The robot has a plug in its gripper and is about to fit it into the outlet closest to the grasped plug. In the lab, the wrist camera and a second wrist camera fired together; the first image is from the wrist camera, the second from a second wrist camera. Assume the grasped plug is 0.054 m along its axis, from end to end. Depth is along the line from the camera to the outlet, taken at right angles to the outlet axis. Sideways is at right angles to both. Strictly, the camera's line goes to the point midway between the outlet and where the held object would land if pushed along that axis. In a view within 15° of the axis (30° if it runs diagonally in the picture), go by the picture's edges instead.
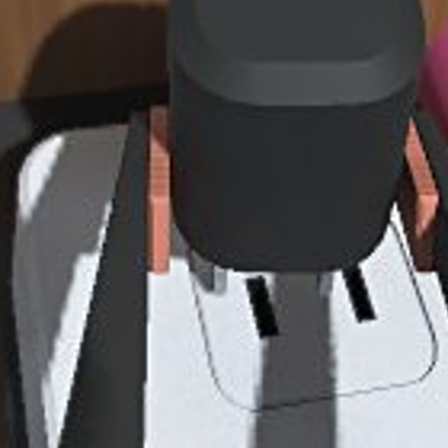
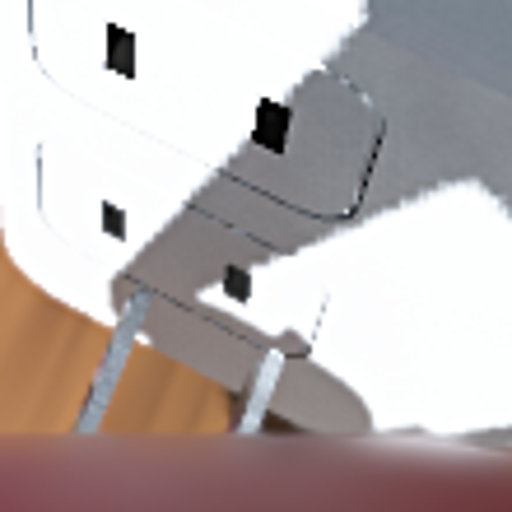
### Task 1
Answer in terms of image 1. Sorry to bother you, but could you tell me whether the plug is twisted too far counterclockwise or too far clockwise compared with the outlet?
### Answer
Clockwise

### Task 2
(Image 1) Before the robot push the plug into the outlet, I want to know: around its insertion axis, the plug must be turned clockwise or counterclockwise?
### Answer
Counterclockwise

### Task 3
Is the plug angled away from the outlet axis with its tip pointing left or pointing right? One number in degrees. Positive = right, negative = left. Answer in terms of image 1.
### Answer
+7

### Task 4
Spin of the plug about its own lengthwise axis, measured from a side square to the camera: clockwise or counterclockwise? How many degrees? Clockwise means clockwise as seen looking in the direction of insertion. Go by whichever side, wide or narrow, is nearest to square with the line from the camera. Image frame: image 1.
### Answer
9° counterclockwise

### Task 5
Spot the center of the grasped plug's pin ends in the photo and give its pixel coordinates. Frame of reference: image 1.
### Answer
(270, 271)

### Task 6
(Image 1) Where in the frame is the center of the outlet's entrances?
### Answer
(310, 298)

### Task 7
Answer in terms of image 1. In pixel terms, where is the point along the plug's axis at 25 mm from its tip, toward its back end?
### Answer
(281, 161)

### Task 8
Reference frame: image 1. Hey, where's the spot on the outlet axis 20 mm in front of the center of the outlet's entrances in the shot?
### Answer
(344, 219)

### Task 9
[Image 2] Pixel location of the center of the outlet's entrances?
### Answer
(174, 253)

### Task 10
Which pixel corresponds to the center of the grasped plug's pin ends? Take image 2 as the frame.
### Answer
(204, 328)

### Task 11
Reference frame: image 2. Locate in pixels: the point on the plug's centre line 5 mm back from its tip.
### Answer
(184, 378)

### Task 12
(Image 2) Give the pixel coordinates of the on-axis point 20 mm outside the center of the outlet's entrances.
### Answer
(63, 443)

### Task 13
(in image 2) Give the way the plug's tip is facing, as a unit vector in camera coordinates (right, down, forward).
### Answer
[0.38, -0.82, 0.42]

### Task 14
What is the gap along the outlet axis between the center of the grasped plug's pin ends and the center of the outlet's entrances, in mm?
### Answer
4.2

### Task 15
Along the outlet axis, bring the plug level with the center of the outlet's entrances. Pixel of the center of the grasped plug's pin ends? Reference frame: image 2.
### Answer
(225, 289)

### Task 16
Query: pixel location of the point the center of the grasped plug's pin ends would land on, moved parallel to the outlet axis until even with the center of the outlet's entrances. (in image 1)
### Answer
(264, 287)
